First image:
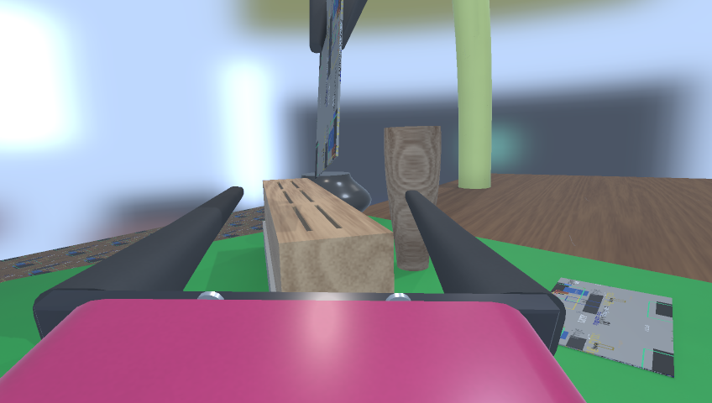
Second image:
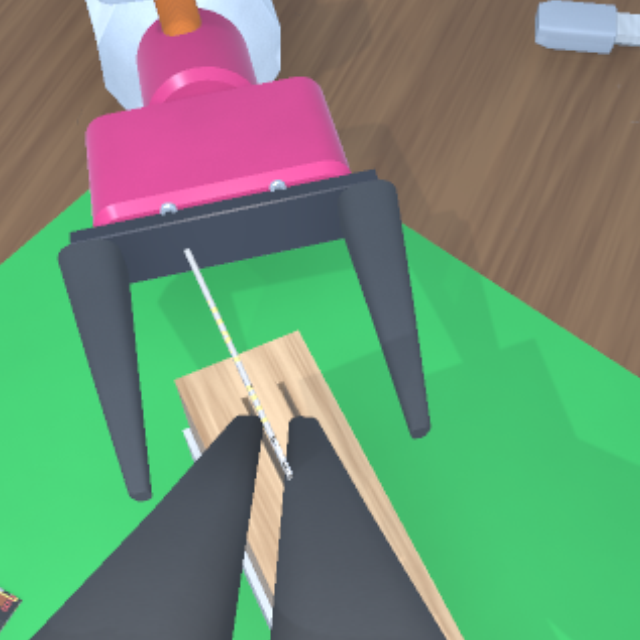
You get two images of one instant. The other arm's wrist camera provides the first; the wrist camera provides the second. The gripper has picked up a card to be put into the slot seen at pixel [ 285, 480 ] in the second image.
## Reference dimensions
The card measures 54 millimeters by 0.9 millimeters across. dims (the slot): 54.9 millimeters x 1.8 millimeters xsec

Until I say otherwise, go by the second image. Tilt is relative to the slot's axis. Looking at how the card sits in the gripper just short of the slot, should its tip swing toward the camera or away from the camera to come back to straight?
Its tip should swing 15.6° toward the camera.

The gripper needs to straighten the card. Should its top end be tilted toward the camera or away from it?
away

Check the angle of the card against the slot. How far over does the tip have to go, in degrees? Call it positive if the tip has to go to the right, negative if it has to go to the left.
-2.0°

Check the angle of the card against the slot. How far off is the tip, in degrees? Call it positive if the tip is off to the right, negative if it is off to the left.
+2.0°

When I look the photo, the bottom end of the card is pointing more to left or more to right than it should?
right

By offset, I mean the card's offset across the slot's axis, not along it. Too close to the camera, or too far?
Too close.

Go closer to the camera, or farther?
Farther.

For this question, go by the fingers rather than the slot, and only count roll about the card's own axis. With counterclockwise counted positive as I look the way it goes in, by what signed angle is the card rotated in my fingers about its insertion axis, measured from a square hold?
25.7°
